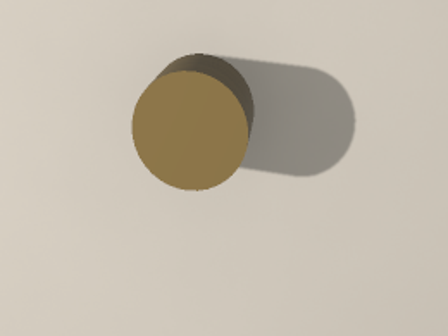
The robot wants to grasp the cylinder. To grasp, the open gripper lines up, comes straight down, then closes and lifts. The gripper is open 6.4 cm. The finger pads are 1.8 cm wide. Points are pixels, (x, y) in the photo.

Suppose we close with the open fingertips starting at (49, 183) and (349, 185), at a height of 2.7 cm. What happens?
The fingers miss it, and close on air.
